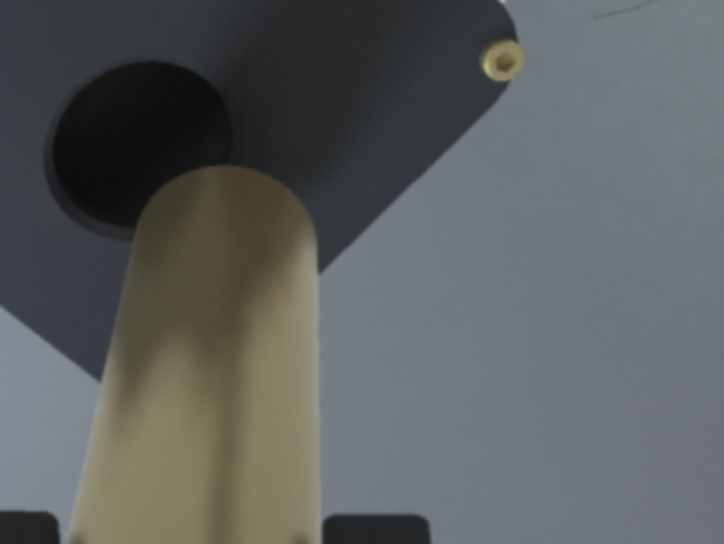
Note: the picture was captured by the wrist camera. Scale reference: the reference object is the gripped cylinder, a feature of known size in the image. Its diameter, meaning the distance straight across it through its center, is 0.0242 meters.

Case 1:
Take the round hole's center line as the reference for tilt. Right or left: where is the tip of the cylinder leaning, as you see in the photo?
right

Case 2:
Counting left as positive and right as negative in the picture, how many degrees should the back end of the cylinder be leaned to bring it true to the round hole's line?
-15.2°

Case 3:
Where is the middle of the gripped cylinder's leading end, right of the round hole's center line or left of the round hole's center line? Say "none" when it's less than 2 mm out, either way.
right

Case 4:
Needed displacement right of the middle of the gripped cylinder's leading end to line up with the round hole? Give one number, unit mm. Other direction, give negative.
-4.7

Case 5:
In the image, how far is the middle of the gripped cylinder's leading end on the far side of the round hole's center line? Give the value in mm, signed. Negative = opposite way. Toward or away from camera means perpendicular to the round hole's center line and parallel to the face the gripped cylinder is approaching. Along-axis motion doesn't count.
+11.8

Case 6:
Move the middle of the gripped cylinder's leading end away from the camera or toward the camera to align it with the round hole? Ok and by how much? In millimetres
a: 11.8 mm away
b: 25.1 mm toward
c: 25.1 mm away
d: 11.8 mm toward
d

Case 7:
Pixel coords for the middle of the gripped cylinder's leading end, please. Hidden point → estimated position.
(225, 248)

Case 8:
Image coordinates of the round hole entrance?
(145, 149)

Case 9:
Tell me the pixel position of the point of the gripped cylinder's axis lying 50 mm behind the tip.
(197, 515)

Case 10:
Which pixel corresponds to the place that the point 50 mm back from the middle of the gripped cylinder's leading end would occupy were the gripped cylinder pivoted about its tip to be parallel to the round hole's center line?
(337, 499)
